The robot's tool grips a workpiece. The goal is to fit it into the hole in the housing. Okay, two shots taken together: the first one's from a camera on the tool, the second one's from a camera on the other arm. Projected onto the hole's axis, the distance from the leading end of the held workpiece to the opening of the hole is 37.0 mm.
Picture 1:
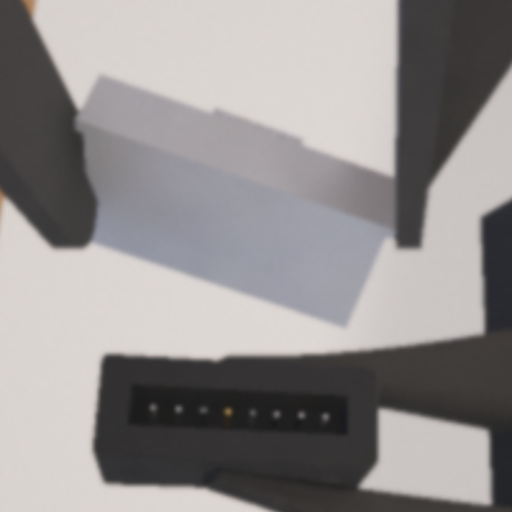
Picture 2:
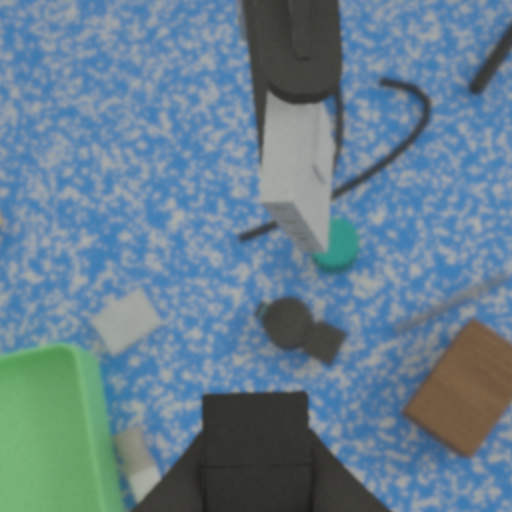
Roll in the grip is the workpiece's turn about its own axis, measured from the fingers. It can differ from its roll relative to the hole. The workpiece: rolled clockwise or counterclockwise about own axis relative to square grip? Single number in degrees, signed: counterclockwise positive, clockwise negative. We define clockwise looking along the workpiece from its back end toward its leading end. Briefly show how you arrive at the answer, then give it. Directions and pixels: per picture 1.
Across its leading end, its midline runs from [100, 224] to [352, 309]
Square in the fingers, that would run from [91, 252] to [356, 281]
So it's rolled about 14° clockwise
Final answer: -14
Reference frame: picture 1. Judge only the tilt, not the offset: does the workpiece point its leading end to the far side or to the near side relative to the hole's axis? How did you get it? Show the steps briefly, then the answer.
Leading end at [227, 267]
20 mm back along its center line: [241, 187]
If it were straight, that would be at [234, 200]
The difference has a component of 14.9 px to the far side
At about 7.33 px/mm, that's 14.9 / 7.33 = 2.0 mm
Its back end leans asin(2.0 / 20) = 6° that way, so its leading end points to the near side
Final answer: Near side
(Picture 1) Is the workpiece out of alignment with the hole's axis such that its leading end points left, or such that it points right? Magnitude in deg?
2 degrees left
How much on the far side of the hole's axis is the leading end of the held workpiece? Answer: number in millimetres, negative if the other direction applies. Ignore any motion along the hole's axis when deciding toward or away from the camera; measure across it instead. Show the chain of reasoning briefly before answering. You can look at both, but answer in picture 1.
Picture 1: leading end at [227, 267], hole at [241, 409]
Picture 2: leading end at [296, 230], hole at [255, 402]
Let g be the gap along the axis, d the offset away from picture 1's camera, and s the offset to the right in picture 1
s ≈ -5.3 mm
In picture 1 it looks 19.0 mm out along the axis: 0.28 g + 0.96 d + 0.05 s = 19.0
In picture 2 it looks 36.6 mm out along the axis: 1.0 g + 0.01 d + 0.08 s = 36.6
Solving: g = 36.9 mm, d = 9.3 mm
Final answer: 9.3
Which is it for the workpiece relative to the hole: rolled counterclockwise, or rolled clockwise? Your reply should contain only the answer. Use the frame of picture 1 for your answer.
Clockwise
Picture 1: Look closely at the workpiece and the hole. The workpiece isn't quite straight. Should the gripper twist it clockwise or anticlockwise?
anticlockwise
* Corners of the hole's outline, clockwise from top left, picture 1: [131, 384], [348, 395], [348, 435], [127, 425]
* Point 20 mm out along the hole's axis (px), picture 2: [252, 304]
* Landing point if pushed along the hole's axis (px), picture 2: [302, 403]
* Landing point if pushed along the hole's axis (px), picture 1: [218, 353]
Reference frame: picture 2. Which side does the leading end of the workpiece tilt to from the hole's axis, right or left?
Left
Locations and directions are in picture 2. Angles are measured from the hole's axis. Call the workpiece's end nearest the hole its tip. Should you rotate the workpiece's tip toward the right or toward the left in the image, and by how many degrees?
Toward the right, 6°
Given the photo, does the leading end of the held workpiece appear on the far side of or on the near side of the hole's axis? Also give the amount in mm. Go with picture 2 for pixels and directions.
4.8 mm to the far side
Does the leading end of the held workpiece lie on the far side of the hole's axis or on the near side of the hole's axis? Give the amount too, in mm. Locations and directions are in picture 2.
4.8 mm to the far side
